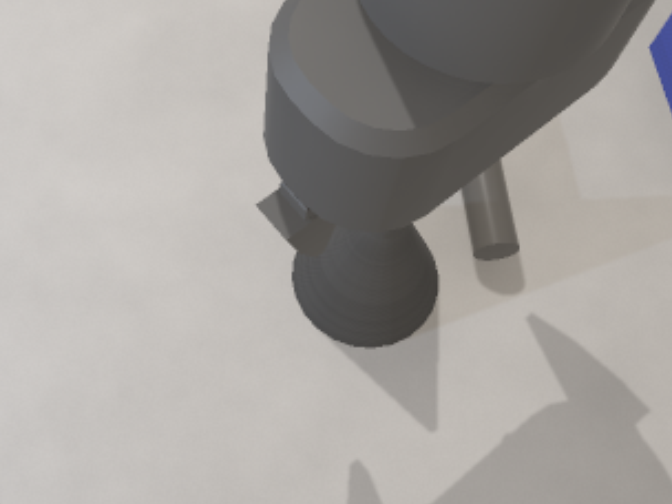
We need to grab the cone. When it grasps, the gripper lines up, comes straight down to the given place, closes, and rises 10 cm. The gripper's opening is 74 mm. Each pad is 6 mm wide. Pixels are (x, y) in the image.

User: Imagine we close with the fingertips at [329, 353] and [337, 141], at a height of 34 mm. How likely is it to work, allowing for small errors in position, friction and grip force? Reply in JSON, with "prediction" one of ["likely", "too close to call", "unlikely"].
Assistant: {"prediction": "unlikely"}
